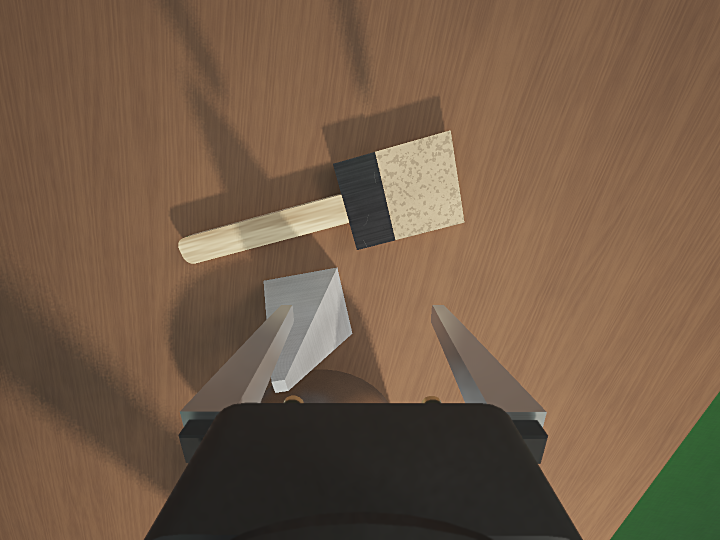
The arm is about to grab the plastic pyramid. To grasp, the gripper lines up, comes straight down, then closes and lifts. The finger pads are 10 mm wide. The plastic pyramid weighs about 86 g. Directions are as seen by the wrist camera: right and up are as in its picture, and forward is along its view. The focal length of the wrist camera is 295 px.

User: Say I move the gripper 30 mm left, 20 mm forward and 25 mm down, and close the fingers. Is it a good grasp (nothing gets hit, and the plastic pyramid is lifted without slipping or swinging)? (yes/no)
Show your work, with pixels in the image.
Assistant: Open fingertips: (248, 351) and (370, 351)
Their height above the table: 55 mm
Way in: clear.
The fingers overlap it by 29 mm from their tips.
Width at the pads: 24 mm
Once gripped, the pads press on it about 20° from head-on.
Weight: about 86 g
Center of mass: (303, 323), 1 mm horizontally from the middle of where it's gripped
The pads can hold that.
Answer: yes
